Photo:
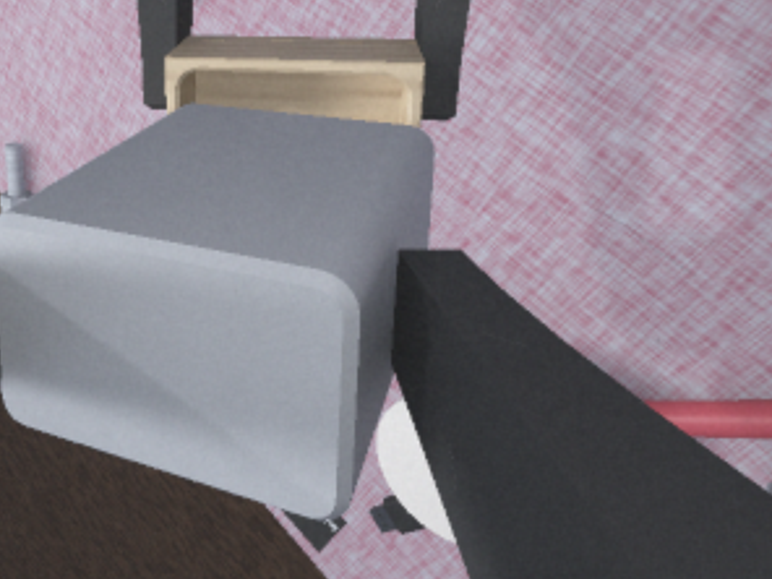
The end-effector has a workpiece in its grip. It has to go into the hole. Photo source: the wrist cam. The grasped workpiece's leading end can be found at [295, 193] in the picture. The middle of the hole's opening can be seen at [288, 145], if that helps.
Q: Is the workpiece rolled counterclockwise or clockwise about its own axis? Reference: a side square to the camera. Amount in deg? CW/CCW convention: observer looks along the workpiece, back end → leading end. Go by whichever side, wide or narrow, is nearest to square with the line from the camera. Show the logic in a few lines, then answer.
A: Across its leading end, its midline runs from [183, 177] to [422, 212]
Square to the camera, that would run from [202, 116] to [394, 276]
So it's rolled about 35° counterclockwise
Final answer: 35° counterclockwise

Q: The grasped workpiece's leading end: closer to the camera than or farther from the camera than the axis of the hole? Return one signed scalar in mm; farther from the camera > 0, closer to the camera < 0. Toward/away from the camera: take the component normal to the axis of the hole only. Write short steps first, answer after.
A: Leading end at [295, 193], hole at [288, 145]
Gap along the axis ≈ 24.3 mm
Pushed straight in, it lands at [304, 146]
Its miss has a component of 3.2 px closer to the camera
Scale that way ≈ 5.18 px/mm
Offset = 3.2 / 5.18 = 0.6 mm
Final answer: -0.6

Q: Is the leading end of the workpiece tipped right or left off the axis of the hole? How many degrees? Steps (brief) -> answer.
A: Leading end at [295, 193]
50 mm back along its center line: [150, 364]
If it were straight, that would be at [259, 383]
The difference has a component of 111.7 px left
At about 10.36 px/mm, that's 111.7 / 10.36 = 10.8 mm
Its back end leans asin(10.8 / 50) = 12° that way, so its leading end points right
Final answer: 12° right

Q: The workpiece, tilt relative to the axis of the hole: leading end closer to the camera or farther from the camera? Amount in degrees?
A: 3° closer

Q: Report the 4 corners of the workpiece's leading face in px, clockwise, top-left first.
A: [182, 107], [428, 132], [417, 287], [184, 244]

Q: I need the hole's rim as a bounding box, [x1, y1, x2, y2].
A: [178, 70, 409, 222]
